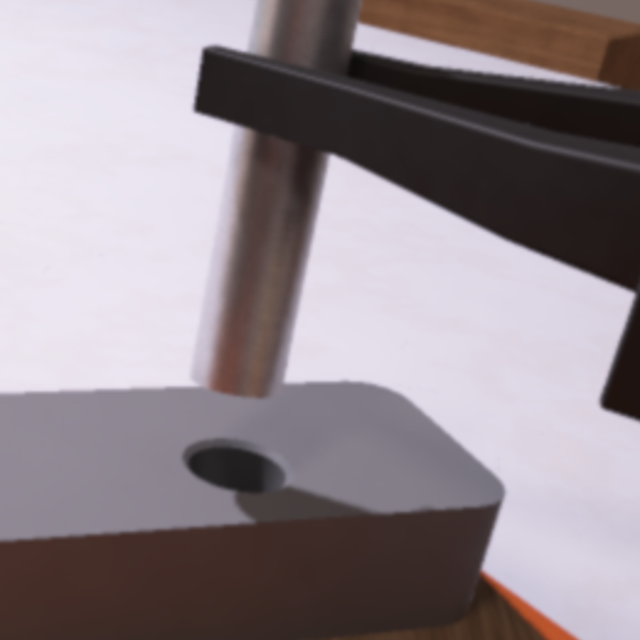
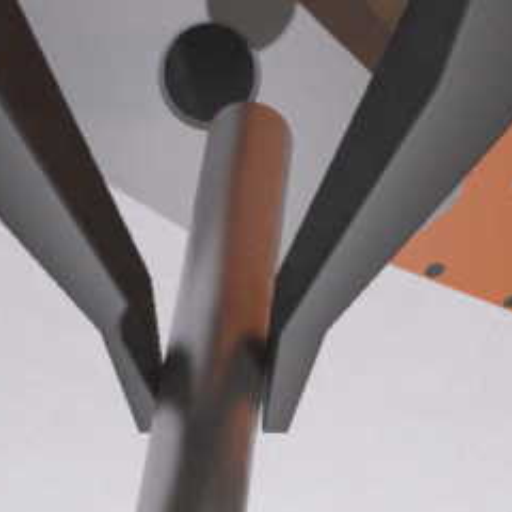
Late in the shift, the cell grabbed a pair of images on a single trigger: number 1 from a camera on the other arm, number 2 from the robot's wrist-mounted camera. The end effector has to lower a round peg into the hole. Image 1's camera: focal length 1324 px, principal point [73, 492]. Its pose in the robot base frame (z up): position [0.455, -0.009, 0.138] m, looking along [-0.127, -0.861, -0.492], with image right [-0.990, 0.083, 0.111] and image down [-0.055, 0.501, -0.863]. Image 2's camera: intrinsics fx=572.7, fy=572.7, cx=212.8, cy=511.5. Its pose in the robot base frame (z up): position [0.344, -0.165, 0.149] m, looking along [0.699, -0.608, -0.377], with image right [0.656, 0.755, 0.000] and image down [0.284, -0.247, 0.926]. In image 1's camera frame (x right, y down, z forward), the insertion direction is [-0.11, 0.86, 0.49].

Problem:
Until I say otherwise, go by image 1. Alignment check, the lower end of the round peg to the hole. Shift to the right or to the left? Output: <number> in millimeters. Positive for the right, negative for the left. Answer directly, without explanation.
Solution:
3.1

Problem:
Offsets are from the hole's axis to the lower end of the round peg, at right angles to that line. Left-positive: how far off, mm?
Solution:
3.1 mm

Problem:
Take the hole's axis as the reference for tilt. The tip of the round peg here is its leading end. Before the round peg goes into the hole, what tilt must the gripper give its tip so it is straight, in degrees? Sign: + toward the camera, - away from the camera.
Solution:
-9°

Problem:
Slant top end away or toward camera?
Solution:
toward

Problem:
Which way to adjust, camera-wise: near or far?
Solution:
Far.

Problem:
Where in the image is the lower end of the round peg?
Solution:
[235, 383]

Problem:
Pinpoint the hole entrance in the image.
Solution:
[237, 464]

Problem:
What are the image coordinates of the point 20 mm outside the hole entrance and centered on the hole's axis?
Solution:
[258, 362]

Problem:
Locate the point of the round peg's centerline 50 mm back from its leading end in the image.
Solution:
[294, 71]

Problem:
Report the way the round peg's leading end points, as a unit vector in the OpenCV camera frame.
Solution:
[-0.14, 0.92, 0.36]

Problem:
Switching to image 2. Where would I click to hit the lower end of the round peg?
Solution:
[249, 144]

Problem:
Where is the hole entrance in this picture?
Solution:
[209, 79]

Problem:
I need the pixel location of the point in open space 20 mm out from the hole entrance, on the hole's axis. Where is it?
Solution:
[209, 151]

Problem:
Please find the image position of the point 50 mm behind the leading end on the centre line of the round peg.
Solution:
[211, 386]

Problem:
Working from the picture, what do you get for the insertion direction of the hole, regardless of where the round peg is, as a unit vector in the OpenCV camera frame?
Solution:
[0.00, -0.93, 0.38]

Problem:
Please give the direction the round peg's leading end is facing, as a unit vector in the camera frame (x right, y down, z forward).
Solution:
[0.14, -0.94, 0.31]

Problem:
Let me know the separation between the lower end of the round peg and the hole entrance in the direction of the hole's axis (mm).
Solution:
18.3 mm

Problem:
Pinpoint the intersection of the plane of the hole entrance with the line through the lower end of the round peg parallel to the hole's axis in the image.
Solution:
[247, 79]

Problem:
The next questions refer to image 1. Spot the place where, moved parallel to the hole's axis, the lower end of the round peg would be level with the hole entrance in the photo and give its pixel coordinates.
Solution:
[217, 478]

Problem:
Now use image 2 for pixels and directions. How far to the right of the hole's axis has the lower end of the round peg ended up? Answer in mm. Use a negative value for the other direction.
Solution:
7.3

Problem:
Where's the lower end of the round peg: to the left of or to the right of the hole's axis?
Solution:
right
